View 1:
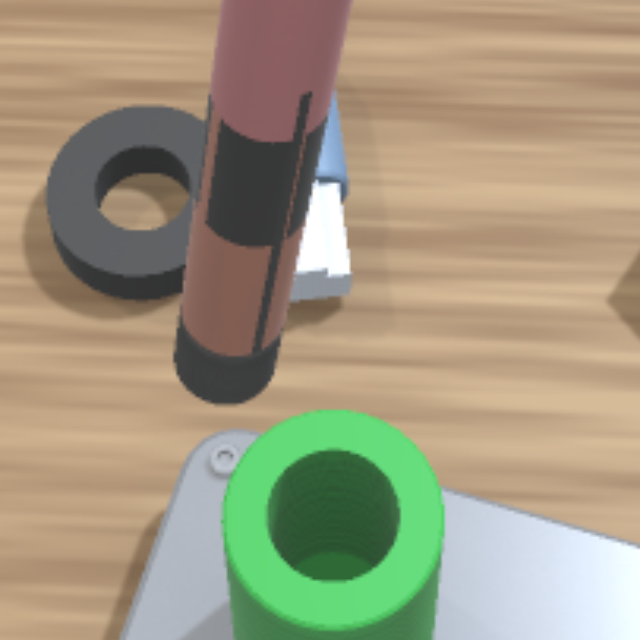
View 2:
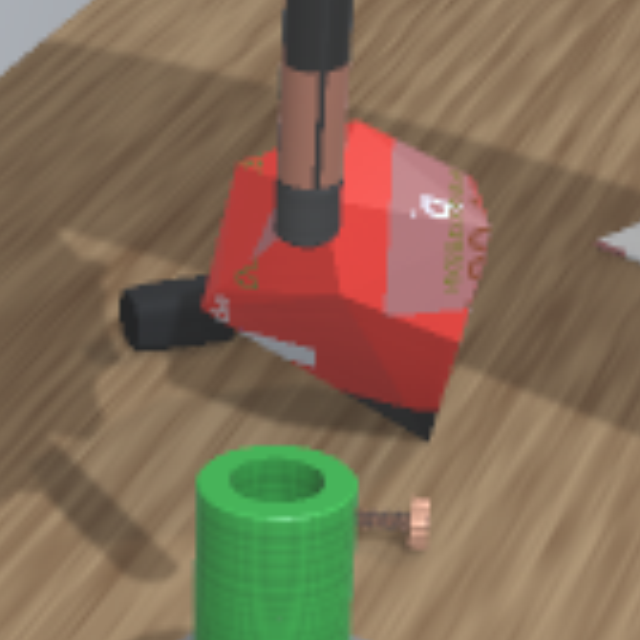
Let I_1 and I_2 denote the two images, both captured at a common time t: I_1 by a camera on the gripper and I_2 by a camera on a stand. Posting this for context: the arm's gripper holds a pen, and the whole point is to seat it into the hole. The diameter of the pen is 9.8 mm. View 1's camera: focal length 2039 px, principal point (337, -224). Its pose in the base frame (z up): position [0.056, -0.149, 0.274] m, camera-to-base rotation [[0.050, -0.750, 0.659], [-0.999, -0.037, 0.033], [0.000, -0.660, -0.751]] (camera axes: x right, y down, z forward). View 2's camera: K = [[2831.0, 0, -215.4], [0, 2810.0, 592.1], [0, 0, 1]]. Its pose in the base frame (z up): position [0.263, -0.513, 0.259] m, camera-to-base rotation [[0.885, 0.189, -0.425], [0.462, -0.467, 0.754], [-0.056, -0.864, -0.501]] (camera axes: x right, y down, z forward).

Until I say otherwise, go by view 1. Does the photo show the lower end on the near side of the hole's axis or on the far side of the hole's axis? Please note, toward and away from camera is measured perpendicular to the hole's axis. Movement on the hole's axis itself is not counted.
Far side
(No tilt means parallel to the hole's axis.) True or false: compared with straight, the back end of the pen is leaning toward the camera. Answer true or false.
false
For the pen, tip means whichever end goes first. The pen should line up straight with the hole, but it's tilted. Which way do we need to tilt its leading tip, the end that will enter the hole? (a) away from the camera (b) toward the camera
a
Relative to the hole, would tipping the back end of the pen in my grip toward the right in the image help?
No
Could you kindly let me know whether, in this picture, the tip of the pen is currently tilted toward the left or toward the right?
The tip is tilted toward the left.
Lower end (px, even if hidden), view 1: (224, 362)
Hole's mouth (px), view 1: (333, 514)
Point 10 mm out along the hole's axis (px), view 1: (333, 477)
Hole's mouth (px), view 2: (276, 480)
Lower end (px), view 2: (306, 234)
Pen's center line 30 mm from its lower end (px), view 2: (315, 53)
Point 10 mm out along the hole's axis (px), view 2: (278, 422)
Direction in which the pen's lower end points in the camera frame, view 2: [0.07, 0.79, 0.61]
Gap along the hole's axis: 36.5 mm
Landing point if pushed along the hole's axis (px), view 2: (297, 451)
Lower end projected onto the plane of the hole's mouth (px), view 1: (238, 511)
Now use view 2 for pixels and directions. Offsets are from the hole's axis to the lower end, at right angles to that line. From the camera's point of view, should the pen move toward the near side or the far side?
Toward the near side.
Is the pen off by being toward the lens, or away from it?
Away from the lens, 9.9 mm.
